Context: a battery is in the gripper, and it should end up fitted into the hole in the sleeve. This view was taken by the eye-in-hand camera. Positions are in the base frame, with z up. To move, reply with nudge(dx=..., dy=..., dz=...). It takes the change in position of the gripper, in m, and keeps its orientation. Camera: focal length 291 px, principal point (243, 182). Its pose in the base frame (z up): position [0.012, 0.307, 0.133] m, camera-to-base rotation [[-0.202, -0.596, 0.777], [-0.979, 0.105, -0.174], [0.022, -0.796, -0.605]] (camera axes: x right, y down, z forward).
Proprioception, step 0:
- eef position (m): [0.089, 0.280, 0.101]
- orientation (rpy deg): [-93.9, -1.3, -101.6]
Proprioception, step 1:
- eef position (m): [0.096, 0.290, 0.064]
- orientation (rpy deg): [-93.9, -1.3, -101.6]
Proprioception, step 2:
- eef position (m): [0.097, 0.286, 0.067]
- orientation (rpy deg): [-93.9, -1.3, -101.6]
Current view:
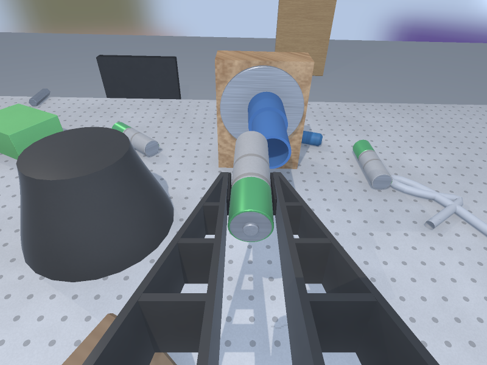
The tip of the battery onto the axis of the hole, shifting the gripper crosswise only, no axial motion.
nudge(dx=-0.002, dy=-0.012, dz=-0.015)
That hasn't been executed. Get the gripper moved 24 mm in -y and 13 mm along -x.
nudge(dx=-0.013, dy=-0.024, dz=0.000)
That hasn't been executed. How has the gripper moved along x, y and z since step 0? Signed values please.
[0.008, 0.006, -0.034]
